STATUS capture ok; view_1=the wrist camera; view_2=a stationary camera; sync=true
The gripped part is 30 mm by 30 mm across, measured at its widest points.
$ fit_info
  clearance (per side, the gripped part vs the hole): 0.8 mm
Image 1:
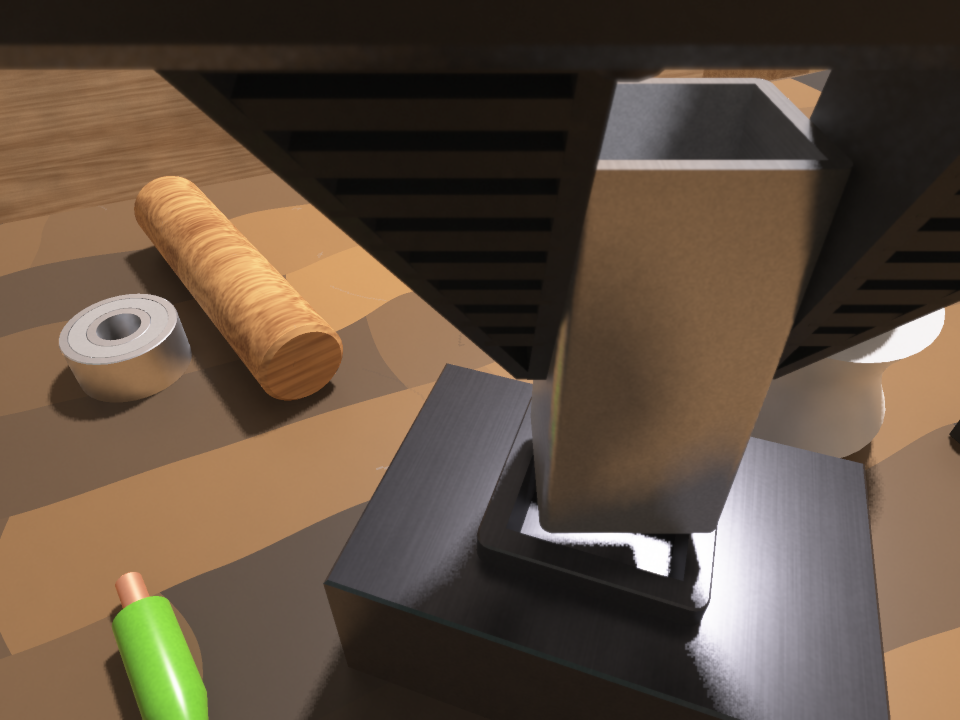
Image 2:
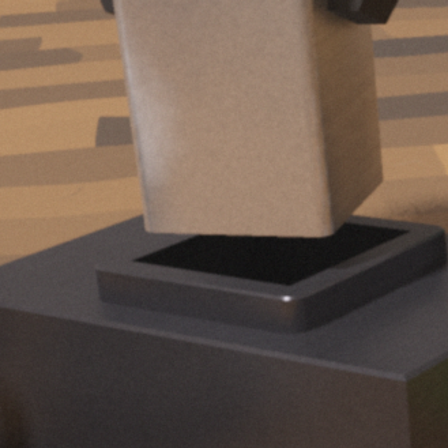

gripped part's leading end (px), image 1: [616, 464]
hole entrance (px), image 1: [608, 484]
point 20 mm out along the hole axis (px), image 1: [624, 413]
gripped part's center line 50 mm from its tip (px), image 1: [664, 220]
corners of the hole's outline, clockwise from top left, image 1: [549, 407], [700, 445], [683, 581], [505, 528]
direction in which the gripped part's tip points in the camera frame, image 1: [0.00, 0.76, 0.64]
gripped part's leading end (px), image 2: [268, 203]
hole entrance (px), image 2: [273, 245]
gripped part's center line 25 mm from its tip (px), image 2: [250, 44]
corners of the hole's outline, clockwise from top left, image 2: [130, 261], [259, 211], [412, 230], [289, 286]
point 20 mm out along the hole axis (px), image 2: [260, 120]
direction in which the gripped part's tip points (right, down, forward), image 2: [0.05, 0.91, 0.42]
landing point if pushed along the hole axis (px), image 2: [272, 244]
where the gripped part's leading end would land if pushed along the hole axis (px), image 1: [610, 486]

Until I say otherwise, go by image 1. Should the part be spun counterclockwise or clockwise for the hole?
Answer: Clockwise

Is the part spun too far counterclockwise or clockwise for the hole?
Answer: Counterclockwise

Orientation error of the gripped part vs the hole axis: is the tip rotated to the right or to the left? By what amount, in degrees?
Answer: right, 1 deg

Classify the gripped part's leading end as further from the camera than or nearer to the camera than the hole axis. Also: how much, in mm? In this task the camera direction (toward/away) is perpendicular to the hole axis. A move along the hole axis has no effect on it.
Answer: nearer, 0.4 mm

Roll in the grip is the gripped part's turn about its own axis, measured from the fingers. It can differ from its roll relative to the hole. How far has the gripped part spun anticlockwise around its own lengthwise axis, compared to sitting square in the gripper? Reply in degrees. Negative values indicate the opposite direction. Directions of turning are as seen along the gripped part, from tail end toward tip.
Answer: 0

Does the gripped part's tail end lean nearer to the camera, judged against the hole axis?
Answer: no

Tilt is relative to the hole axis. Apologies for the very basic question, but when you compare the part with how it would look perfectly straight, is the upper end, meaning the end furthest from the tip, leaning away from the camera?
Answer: Yes
